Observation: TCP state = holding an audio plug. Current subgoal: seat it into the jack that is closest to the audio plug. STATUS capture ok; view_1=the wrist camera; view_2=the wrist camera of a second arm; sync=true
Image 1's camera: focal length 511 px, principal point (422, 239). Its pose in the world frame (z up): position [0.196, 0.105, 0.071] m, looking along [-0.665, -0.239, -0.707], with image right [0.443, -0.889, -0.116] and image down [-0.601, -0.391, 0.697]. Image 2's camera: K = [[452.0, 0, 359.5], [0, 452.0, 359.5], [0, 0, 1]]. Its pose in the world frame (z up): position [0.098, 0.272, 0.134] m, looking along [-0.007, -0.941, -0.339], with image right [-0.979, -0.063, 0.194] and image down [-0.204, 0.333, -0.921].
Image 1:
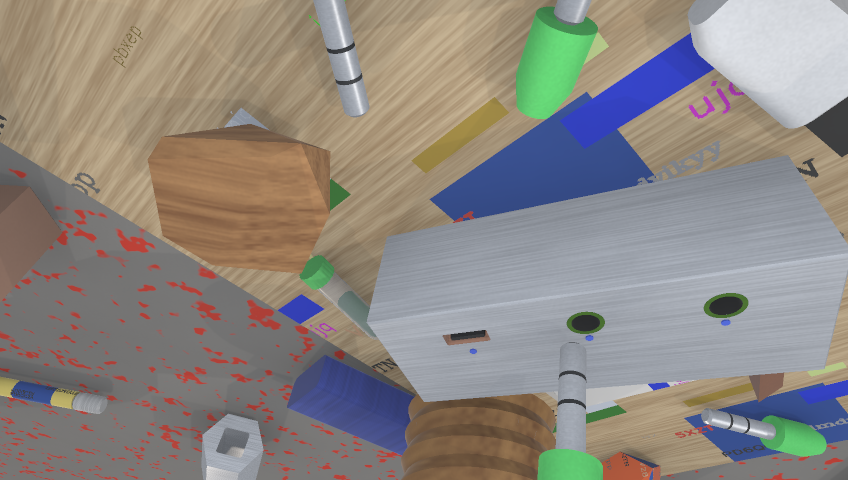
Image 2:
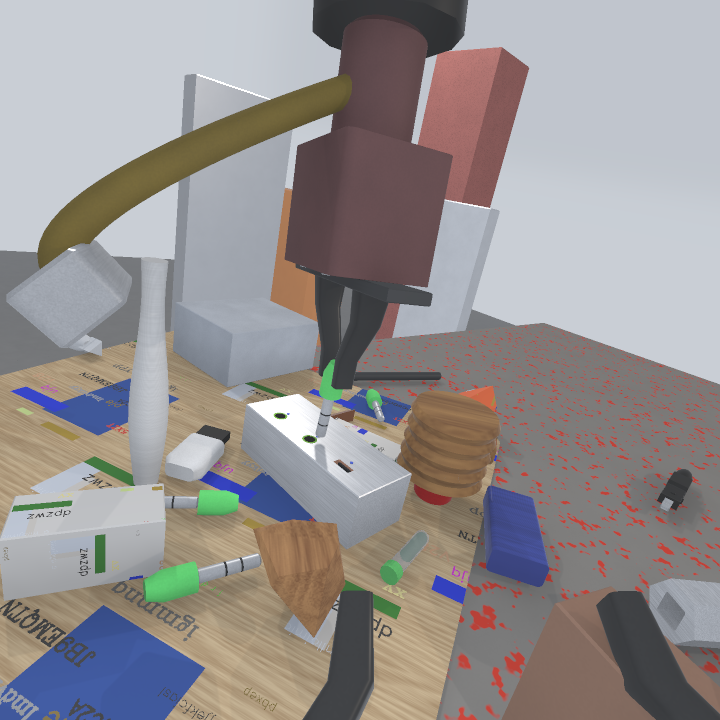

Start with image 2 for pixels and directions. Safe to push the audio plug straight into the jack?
Not yet. Tilt the audio plug's back end 2° left and 6° away from the camera, pivoting on its tip. Move the audio plug 5.9 mm left. Then push it straight in.
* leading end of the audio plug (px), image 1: (573, 347)
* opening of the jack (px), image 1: (585, 323)
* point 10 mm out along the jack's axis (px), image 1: (590, 357)
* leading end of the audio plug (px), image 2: (320, 435)
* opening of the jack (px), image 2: (309, 439)
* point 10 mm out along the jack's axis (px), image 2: (312, 425)
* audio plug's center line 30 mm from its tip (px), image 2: (330, 394)
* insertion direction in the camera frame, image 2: [-0.19, 0.92, 0.34]
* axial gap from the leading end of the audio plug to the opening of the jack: 3.9 mm
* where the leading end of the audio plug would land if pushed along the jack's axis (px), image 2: (319, 440)
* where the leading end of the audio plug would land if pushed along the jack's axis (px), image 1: (571, 334)
